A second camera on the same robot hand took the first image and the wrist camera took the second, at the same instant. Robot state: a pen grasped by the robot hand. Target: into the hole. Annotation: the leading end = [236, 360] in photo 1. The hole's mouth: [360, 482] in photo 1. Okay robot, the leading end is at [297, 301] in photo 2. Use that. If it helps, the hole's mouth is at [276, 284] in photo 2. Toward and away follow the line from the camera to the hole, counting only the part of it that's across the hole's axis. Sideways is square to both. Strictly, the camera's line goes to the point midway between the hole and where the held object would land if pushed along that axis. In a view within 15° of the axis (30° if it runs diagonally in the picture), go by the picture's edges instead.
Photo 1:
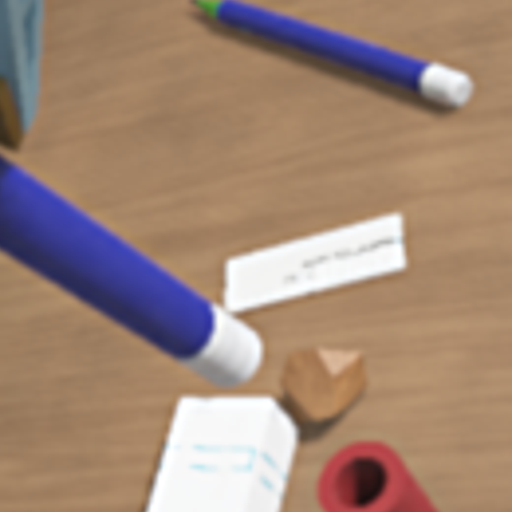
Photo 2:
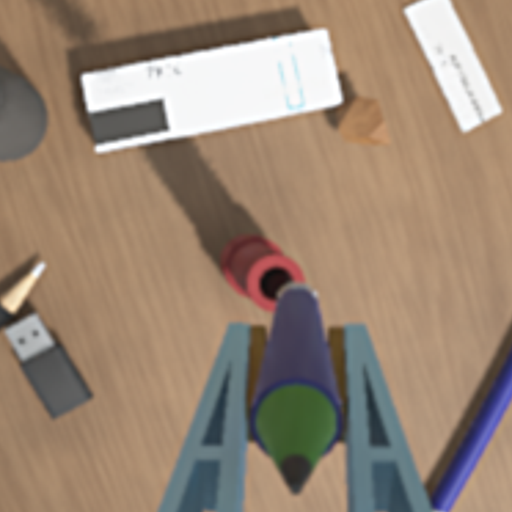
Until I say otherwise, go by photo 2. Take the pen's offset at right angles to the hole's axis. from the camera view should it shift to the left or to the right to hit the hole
to the right
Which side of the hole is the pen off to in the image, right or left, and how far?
Left, 2.3 mm
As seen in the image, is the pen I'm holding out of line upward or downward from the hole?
upward
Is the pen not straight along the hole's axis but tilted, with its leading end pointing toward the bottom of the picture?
yes
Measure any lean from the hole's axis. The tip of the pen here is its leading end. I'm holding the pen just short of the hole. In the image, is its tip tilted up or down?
Down
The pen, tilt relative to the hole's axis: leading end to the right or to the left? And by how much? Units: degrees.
right, 11°
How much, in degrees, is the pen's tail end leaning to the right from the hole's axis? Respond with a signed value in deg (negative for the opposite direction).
-11
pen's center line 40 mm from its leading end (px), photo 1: [46, 233]
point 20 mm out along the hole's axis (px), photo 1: [314, 424]
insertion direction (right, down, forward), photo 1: [0.47, 0.50, 0.73]
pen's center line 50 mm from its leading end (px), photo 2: [297, 340]
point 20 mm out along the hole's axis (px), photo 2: [289, 294]
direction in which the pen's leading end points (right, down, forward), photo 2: [0.00, 0.14, 0.99]
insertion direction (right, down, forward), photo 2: [-0.18, 0.11, 0.98]
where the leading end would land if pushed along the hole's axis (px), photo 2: [267, 278]
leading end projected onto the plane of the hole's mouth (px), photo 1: [346, 492]
